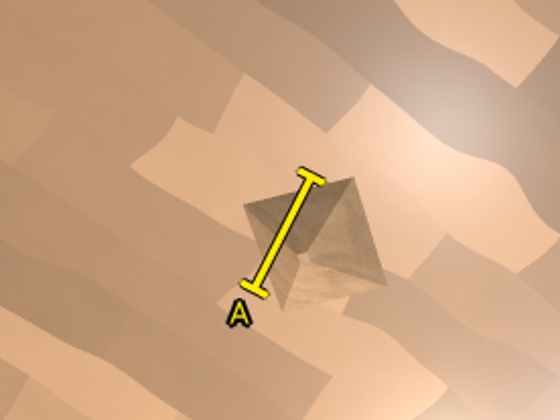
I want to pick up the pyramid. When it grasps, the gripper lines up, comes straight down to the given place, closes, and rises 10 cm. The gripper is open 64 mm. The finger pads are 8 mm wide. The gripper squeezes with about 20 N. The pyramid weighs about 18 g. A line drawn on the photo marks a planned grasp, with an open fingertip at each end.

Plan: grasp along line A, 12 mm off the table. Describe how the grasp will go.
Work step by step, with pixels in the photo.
Open fingertips: (254, 288) and (311, 176)
Way in: clear.
The fingers overlap it by 8 mm from their tips.
They meet a corner or a slope.
That's too steep for friction to hold.
Answer: It slips out of the fingers as they lift.
